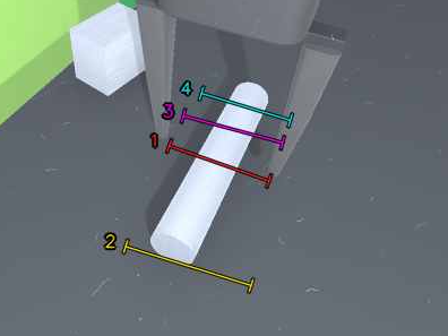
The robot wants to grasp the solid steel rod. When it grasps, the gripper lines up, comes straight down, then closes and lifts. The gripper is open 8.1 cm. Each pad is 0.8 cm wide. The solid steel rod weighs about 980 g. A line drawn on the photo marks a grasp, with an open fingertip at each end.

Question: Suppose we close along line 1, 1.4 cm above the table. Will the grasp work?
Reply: Yes.
